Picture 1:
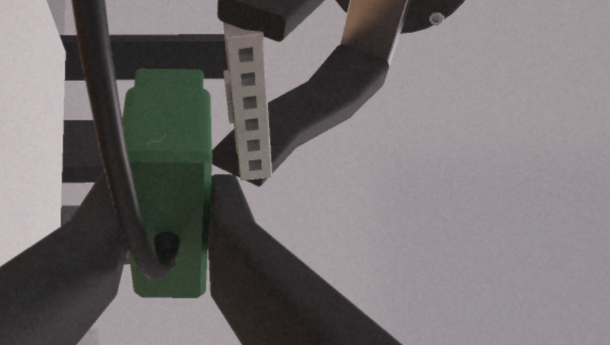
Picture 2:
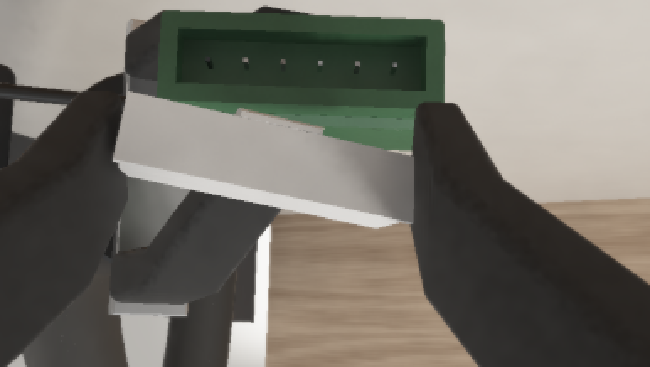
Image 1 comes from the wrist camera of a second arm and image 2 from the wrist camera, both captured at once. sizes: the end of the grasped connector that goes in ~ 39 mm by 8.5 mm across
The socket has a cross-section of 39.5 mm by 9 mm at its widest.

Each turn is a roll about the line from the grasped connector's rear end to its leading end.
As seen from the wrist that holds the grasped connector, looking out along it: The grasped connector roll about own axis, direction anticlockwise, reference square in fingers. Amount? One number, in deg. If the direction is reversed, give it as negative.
-9

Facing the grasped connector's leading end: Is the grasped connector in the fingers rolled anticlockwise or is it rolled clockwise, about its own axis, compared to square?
Anticlockwise

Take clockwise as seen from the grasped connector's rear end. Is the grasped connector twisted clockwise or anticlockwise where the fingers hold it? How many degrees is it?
Clockwise, 9°
